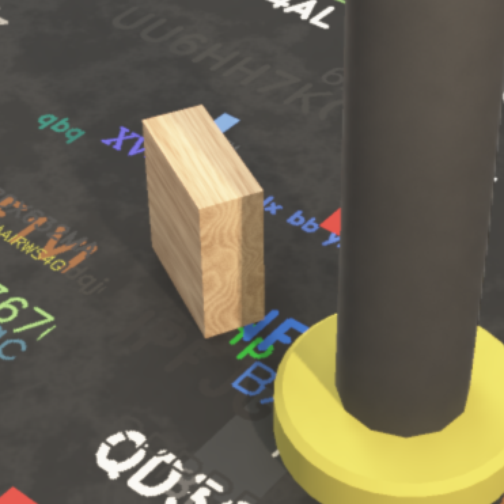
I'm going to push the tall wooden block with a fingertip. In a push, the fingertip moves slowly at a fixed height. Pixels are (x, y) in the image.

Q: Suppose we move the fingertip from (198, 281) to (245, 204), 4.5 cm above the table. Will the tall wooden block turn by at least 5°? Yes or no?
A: Yes
